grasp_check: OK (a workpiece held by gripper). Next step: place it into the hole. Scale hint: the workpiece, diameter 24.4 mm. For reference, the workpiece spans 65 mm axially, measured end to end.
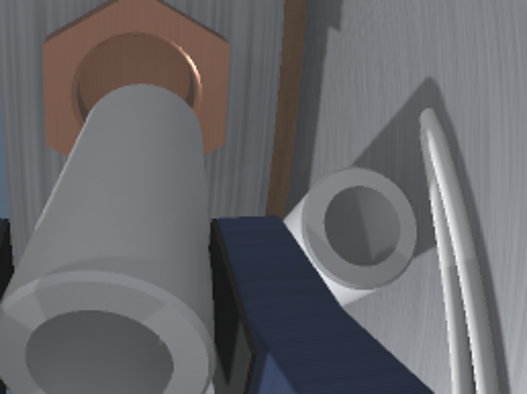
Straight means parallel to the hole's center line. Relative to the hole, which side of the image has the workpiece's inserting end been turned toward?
Right
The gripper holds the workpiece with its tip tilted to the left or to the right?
The tip is tilted to the right.
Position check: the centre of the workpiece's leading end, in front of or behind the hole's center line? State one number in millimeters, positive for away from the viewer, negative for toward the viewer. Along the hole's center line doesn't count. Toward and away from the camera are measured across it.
0.4
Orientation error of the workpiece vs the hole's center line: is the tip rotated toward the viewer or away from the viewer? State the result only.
Away
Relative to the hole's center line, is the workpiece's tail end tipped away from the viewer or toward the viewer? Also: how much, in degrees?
2° toward
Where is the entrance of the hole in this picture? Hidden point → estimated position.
[136, 96]
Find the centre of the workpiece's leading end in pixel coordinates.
[142, 141]
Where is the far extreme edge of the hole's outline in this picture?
[143, 150]
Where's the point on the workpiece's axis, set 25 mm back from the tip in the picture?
[131, 198]
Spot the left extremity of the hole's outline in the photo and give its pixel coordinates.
[77, 104]
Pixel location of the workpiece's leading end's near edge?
[134, 84]
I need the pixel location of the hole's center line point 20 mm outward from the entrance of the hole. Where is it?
[140, 124]
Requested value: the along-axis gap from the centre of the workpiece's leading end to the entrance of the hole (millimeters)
28.7
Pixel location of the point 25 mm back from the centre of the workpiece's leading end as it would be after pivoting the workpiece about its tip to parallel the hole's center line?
[150, 199]
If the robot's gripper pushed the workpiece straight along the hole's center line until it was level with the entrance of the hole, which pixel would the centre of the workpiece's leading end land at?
[136, 97]
